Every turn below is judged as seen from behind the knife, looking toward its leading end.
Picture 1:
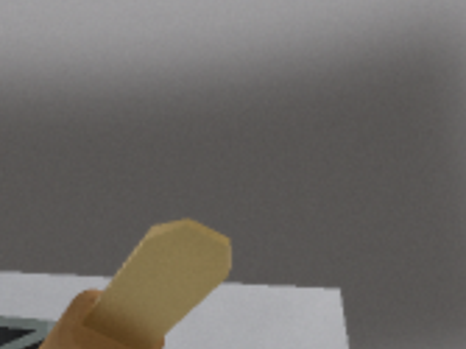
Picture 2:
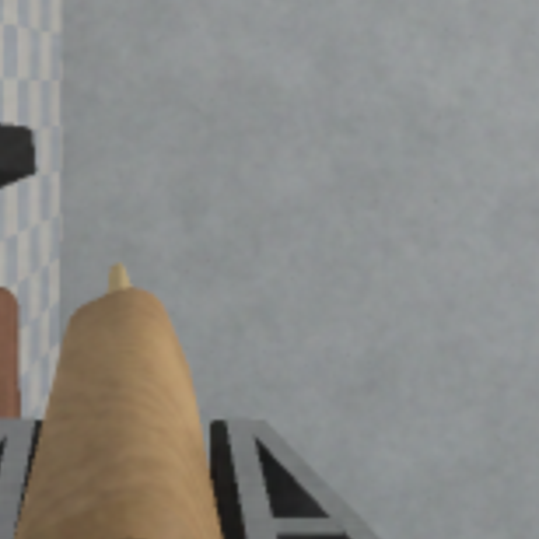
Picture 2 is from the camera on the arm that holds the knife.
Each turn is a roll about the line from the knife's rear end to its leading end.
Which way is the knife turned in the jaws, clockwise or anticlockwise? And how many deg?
anticlockwise, 22.6°
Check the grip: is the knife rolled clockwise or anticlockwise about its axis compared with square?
anticlockwise
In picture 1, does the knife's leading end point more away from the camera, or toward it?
toward
